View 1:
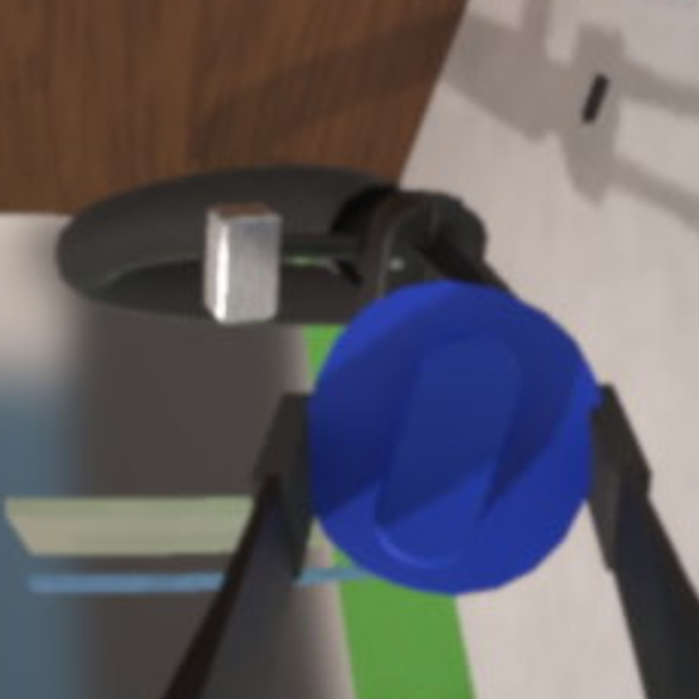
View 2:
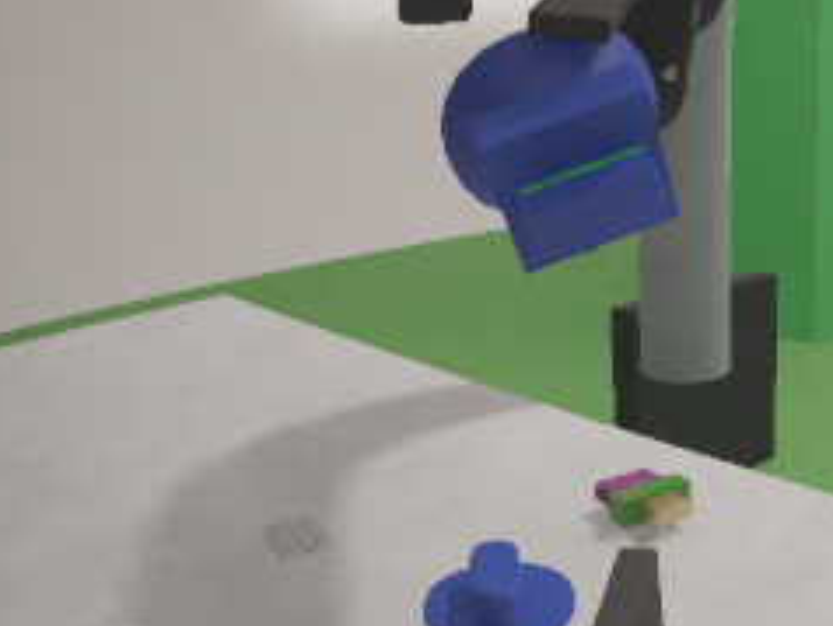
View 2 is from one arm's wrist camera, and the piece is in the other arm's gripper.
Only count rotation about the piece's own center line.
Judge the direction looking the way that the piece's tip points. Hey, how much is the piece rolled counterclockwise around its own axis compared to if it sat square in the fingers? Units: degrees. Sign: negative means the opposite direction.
-19

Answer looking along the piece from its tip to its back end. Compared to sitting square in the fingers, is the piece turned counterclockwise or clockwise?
Counterclockwise

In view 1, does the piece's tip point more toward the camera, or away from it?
Away

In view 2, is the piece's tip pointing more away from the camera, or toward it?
Toward
